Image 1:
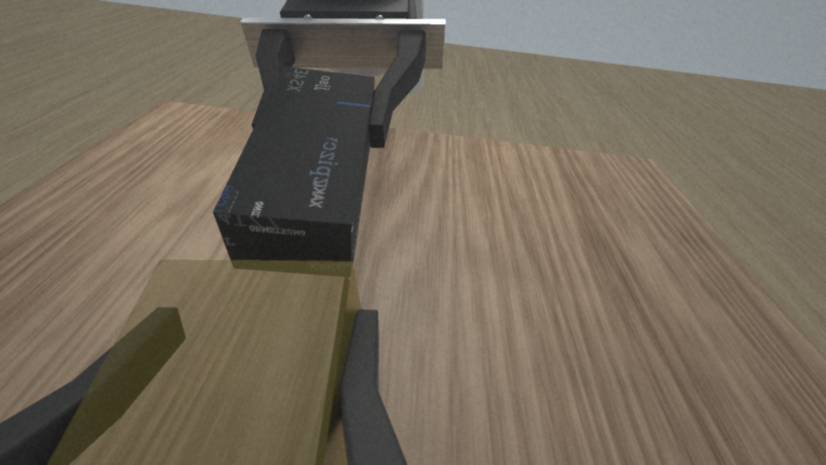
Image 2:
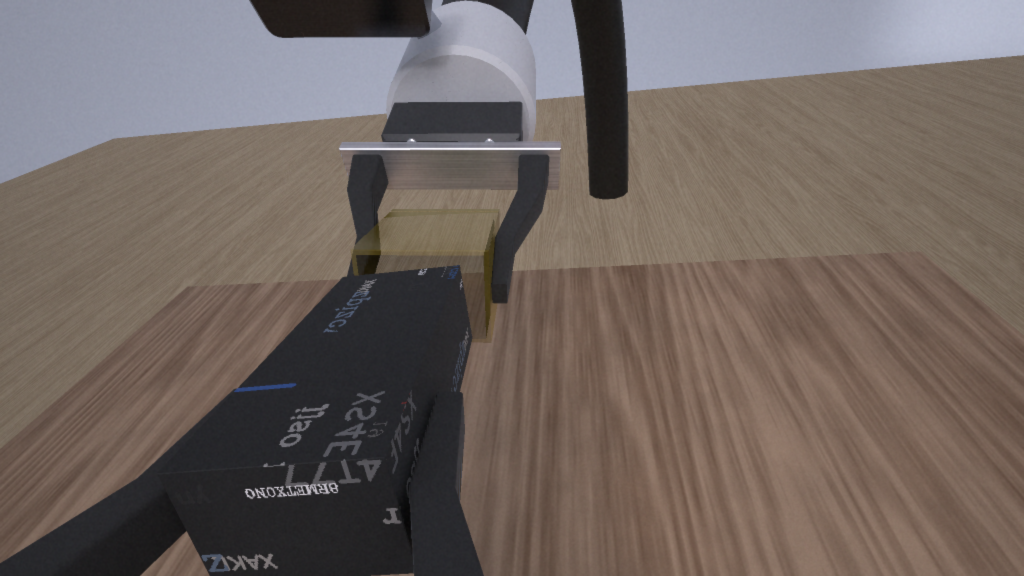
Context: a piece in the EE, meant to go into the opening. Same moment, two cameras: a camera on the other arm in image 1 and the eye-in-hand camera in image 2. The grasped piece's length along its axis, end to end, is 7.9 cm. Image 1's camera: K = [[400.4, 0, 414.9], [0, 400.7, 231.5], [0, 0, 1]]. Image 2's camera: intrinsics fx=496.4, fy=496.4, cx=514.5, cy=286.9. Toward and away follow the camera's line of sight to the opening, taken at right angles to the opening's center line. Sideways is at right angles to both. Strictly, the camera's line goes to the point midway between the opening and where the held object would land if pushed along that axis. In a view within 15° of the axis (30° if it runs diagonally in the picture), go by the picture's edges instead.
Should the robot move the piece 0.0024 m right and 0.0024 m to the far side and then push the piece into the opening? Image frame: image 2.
Not yet. Turn the piece 6.5 degrees clockwise, as seen from its tail end. Then make that move, and slide it straight in.
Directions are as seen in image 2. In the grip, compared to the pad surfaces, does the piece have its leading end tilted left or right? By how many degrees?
0.0 degrees
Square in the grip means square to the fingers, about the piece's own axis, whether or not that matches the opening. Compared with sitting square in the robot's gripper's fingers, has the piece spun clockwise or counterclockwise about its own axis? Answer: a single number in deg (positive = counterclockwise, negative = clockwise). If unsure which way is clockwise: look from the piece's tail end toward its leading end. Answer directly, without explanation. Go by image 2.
6.5
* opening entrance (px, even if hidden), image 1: (275, 298)
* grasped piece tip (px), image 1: (288, 248)
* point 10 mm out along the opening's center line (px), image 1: (284, 267)
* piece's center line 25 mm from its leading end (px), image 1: (305, 187)
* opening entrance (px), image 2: (423, 298)
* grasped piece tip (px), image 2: (409, 307)
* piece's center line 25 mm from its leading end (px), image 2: (386, 350)
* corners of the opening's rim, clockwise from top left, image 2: (355, 255), (483, 255), (486, 338), (367, 337)
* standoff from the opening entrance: 0.0144 m
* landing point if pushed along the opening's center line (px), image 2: (419, 289)
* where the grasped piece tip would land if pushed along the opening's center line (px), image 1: (275, 291)
